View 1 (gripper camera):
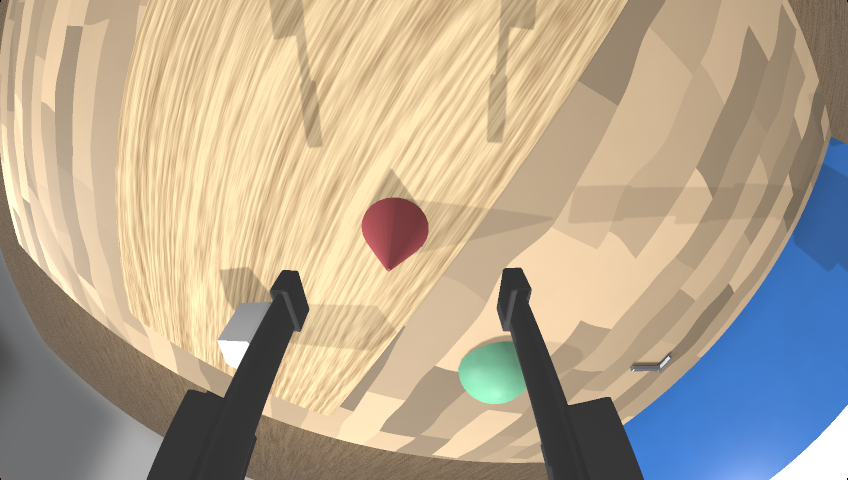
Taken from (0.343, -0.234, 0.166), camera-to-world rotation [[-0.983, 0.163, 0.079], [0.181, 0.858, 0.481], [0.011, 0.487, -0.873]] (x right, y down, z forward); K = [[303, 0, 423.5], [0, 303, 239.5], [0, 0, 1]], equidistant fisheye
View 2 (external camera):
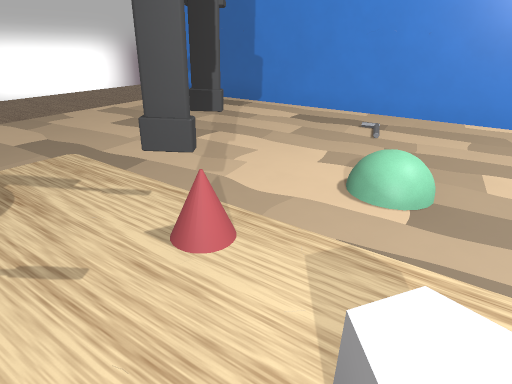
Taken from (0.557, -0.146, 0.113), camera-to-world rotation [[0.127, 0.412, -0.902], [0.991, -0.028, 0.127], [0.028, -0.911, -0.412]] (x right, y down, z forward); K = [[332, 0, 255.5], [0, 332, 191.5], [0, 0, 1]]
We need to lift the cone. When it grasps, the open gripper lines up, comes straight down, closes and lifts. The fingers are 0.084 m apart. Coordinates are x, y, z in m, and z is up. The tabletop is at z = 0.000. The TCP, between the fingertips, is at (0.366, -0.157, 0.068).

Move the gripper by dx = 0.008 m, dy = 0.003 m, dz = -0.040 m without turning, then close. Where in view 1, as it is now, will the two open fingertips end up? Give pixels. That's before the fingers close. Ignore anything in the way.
(315, 251) and (468, 249)

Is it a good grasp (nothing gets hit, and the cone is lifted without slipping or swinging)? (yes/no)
yes

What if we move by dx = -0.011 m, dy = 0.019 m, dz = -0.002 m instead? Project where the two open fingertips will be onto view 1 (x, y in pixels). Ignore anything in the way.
(342, 317) and (522, 313)

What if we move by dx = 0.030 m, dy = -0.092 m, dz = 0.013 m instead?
(151, 112) and (370, 64)
